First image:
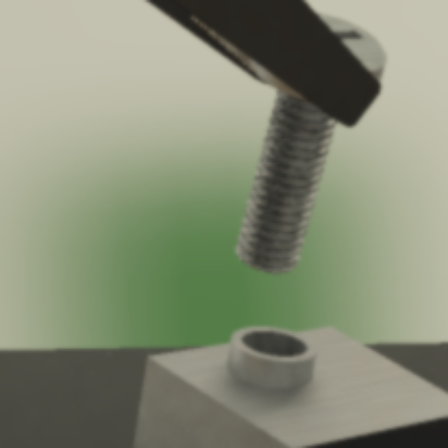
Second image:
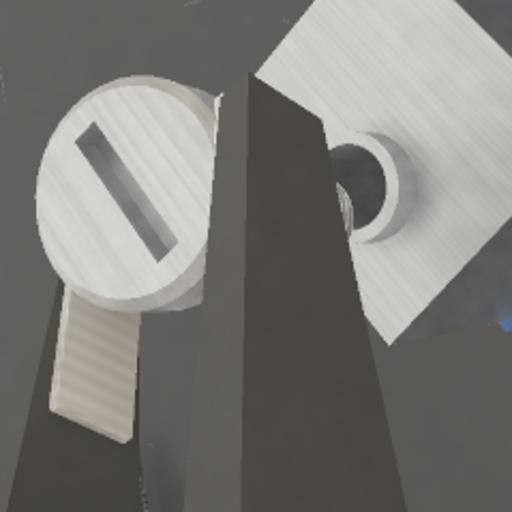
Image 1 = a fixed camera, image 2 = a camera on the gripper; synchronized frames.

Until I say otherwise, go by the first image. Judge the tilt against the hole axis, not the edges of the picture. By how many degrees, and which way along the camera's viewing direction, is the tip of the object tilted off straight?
9° away from the camera
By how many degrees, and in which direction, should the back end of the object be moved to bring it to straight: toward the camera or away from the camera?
9°, away from the camera
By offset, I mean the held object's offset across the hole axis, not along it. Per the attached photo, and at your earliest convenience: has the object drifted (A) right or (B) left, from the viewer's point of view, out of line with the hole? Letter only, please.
B
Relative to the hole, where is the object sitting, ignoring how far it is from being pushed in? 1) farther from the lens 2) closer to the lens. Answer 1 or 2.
2
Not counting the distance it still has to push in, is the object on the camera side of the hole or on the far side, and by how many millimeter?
On the camera side, 8 mm.
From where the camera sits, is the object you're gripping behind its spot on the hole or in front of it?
In front
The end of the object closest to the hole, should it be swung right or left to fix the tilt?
It should be swung right.
